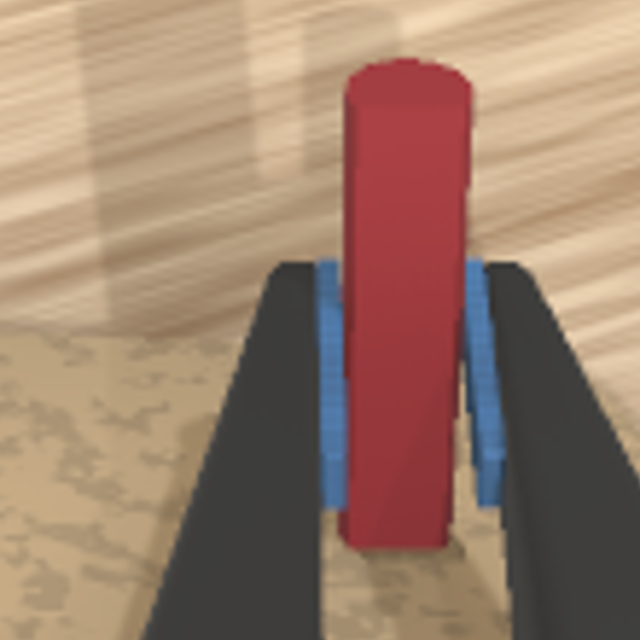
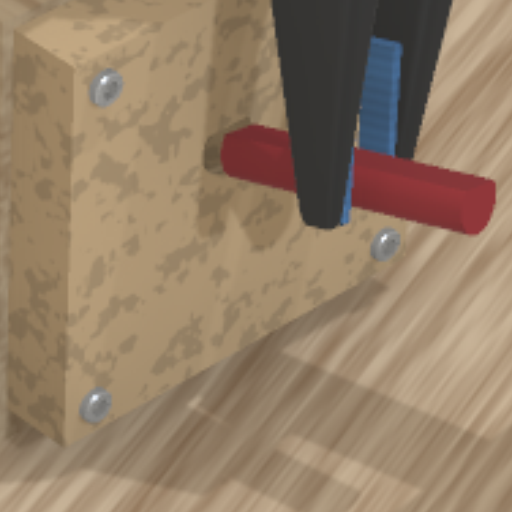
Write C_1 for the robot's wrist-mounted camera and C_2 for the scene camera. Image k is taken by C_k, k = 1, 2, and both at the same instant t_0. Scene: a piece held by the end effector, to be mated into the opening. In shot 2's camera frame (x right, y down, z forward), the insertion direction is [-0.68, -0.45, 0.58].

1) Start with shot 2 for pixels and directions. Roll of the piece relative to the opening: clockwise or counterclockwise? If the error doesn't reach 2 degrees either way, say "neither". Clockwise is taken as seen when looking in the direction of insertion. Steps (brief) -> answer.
Across its tip, its midline runs from [237, 170] to [240, 122]
Matched to the opening, that would run from [241, 168] to [236, 124]
So it's rolled about 15° clockwise
Answer: clockwise
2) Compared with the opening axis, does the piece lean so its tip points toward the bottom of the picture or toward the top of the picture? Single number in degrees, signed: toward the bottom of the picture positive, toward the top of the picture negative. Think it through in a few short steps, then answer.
Tip at [238, 146]
30 mm back along its center line: [415, 188]
If it were straight, that would be at [387, 240]
The difference has a component of 58.5 px toward the top of the picture
At about 7.13 px/mm, that's 58.5 / 7.13 = 8.2 mm
Its rear end leans asin(8.2 / 30) = 16° that way, so its tip points toward the bottom of the picture
Answer: +16
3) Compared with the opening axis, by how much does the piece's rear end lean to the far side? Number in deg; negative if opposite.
+1
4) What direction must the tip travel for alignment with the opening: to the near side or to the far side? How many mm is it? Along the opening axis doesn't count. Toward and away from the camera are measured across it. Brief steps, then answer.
Shot 2: tip at [238, 146], opening at [227, 143]
Shot 1: tip at [395, 528], opening at [405, 544]
Let g be the gap along the axis, d the offset away from shot 2's camera, and s the offset downward in shot 2
s ≈ -0.6 mm
In shot 2 it looks 1.6 mm out along the axis: 0.82 g + 0.57 d = 1.6
In shot 1 it looks -1.1 mm across the axis (right is positive): -0.93 d + 0.36 s = -1.1
Solving: g = 1.3 mm, d = 1.0 mm
Answer: 1.0 mm to the near side
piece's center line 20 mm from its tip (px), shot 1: [402, 326]
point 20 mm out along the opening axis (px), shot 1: [450, 318]
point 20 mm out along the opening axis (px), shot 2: [325, 205]
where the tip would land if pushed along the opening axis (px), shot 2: [232, 142]
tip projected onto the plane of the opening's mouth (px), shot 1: [392, 542]
